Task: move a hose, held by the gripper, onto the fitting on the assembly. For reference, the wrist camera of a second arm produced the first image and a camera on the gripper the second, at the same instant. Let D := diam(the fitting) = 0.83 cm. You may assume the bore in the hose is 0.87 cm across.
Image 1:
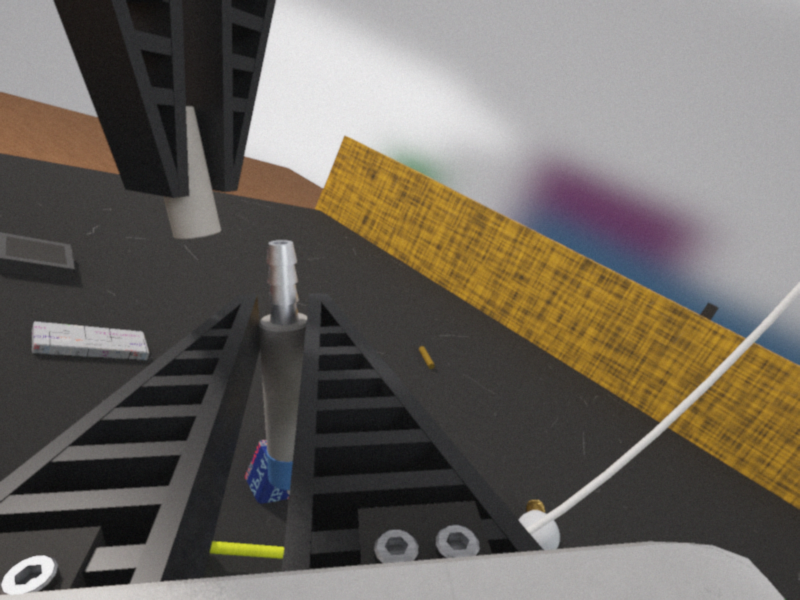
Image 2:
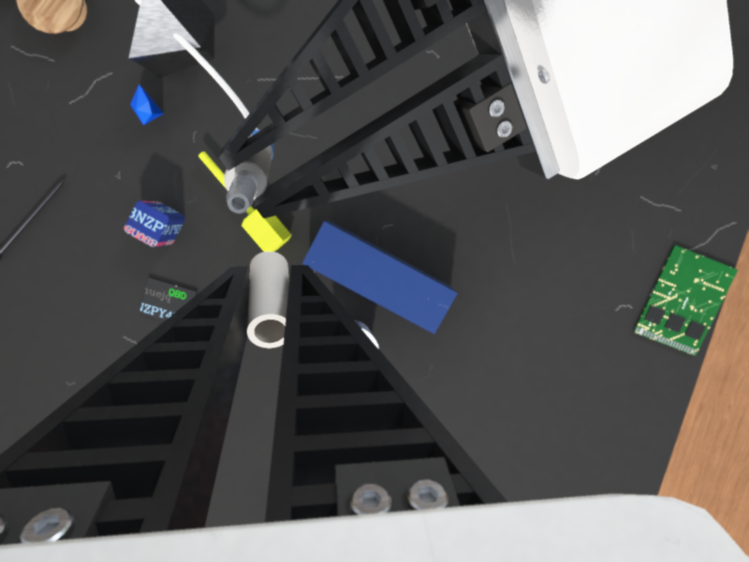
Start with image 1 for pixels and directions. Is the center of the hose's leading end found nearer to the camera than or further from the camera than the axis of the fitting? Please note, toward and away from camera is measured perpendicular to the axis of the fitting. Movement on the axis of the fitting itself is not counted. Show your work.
Image 1: leading end at (198, 234), fitting at (280, 242)
Image 2: leading end at (269, 266), fitting at (238, 203)
Let g be the gap along the axis, d the offset away from image 1's camera, and s the offset to the right in image 1
s ≈ -21.3 mm
In image 1 it looks 2.8 mm out along the axis: 0.98 g + 0.21 d + 0.02 s = 2.8
In image 2 it looks 16.3 mm out along the axis: 0.35 g + 0.83 d - 0.43 s = 16.3
Solving: g = 1.6 mm, d = 7.9 mm
Final answer: Further

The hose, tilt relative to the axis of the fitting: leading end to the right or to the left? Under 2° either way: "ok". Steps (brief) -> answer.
Leading end at (198, 234)
10 mm back along its center line: (189, 197)
If it were straight, that would be at (194, 197)
The difference has a component of 5.1 px to the left
At about 4.03 px/mm, that's 5.1 / 4.03 = 1.3 mm
Its rear end leans asin(1.3 / 10) = 7° that way, so its leading end points to the right
Final answer: Right
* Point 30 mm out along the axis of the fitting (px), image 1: (274, 126)
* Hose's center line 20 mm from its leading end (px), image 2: (269, 304)
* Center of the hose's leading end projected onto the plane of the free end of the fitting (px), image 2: (269, 264)
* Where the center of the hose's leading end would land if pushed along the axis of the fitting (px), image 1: (198, 240)

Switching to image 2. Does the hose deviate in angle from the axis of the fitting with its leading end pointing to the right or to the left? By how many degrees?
5° left

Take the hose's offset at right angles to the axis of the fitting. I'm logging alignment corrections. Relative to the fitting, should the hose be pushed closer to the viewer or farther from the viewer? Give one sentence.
It should be pushed closer to the viewer.

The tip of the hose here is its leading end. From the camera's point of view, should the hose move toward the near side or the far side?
Toward the near side.

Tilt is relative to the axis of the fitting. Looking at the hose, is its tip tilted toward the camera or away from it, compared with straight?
toward

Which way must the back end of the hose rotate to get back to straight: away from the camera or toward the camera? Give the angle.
Toward the camera, 6°

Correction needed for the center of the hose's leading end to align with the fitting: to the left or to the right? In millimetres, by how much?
13.2 mm left

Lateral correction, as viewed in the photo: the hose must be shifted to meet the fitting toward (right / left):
Left
